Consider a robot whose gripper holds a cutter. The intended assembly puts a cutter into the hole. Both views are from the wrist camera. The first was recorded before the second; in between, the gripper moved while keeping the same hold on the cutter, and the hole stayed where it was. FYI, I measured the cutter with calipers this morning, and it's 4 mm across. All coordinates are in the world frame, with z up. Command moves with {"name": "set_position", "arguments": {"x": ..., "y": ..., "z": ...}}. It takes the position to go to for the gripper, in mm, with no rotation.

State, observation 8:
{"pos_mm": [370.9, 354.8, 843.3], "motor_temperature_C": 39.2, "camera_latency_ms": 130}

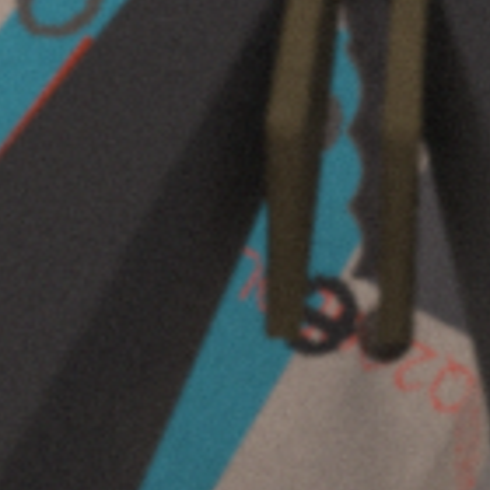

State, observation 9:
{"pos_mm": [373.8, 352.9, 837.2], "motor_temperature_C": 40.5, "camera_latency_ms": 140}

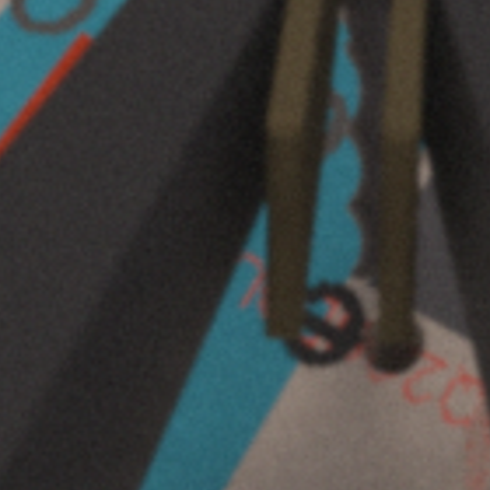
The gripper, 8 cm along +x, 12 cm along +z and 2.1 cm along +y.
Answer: {"name": "set_position", "arguments": {"x": 453.8, "y": 373.9, "z": 957.2}}
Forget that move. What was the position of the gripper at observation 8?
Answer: [370.9, 354.8, 843.3]
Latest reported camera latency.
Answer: 140 ms
